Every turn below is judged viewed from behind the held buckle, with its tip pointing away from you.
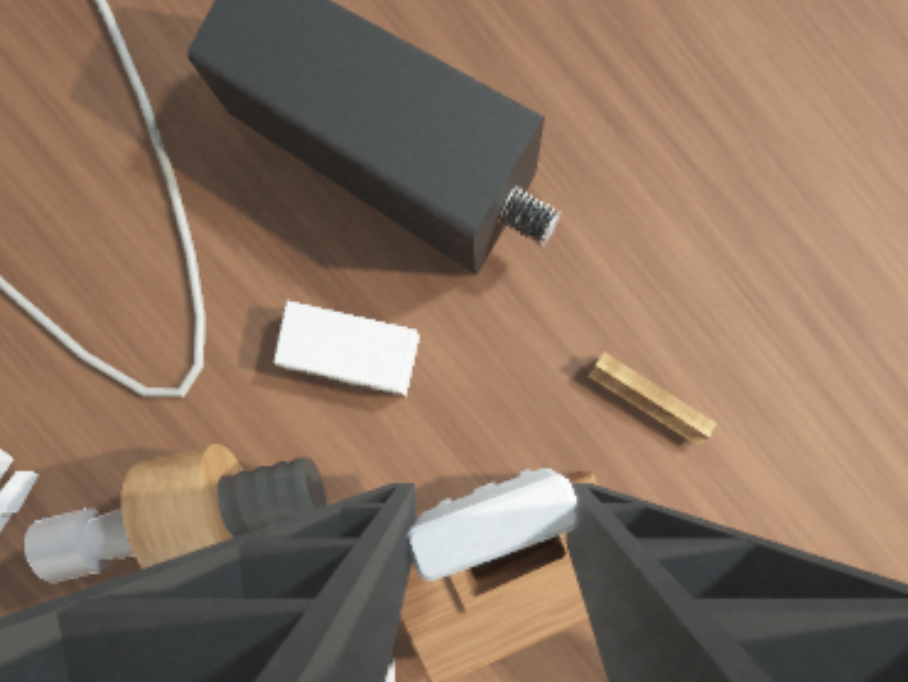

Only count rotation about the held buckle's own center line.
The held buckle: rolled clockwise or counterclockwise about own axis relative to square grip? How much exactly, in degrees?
Counterclockwise, 20 deg
